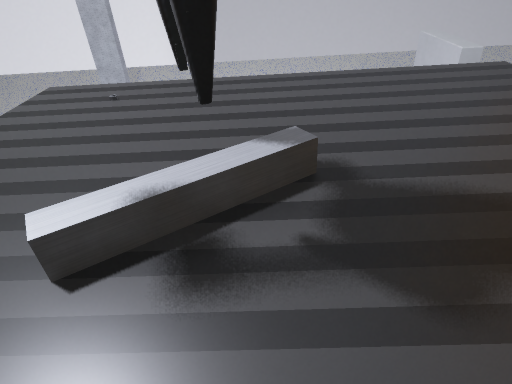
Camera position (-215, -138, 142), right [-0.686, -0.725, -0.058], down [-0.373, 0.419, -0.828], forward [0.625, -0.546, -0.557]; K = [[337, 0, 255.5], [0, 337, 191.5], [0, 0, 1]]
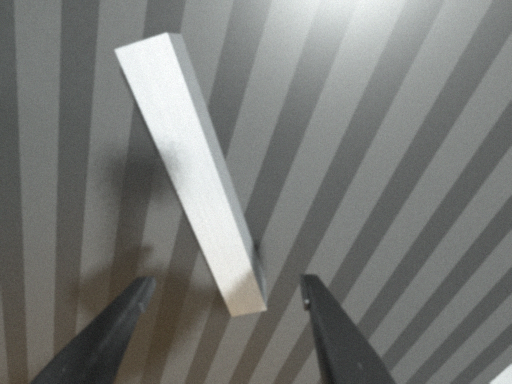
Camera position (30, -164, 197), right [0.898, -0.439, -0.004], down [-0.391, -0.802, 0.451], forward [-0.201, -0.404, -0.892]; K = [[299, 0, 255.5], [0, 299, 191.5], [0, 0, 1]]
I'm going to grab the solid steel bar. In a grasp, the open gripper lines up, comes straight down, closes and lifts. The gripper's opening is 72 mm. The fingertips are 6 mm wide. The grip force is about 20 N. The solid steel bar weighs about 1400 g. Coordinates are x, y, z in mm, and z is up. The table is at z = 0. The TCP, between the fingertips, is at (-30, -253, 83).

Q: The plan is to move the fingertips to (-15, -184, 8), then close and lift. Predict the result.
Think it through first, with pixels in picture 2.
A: Open fingertips: (146, 109) and (262, 107)
Their height above the table: 8 mm
Way in: clear.
The fingers overlap it by 24 mm from their tips.
Width at the pads: 29 mm
Once gripped, the pads press on it about 10° from head-on.
Weight: about 1400 g
Center of mass: (210, 196), 60 mm horizontally from the middle of where it's gripped
That's more twist than the pads can resist.
Answer: It swings in the fingers, since they grip too far from its center of mass.
